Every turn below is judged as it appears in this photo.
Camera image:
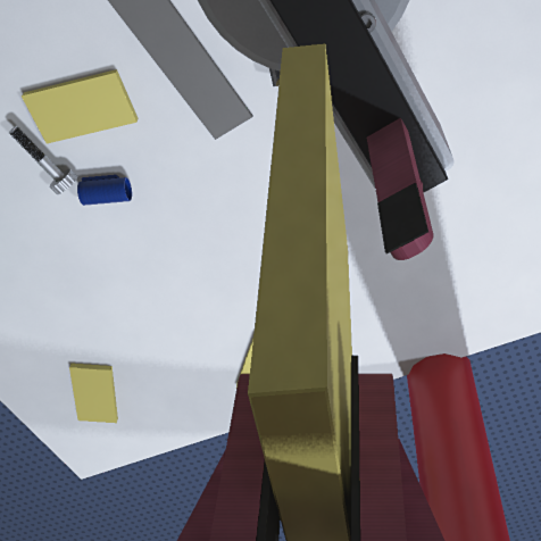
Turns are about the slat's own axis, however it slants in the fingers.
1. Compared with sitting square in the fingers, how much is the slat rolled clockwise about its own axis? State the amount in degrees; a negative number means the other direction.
-5.1
